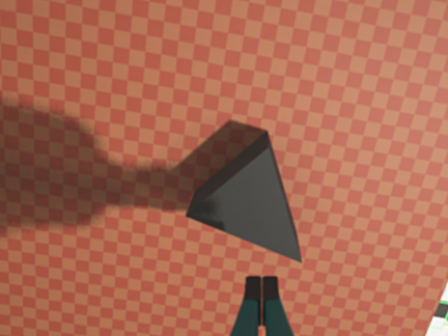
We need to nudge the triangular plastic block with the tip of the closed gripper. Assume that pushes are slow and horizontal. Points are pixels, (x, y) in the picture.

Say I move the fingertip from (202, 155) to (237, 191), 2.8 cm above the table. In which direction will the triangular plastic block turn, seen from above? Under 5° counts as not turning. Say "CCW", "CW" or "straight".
straight
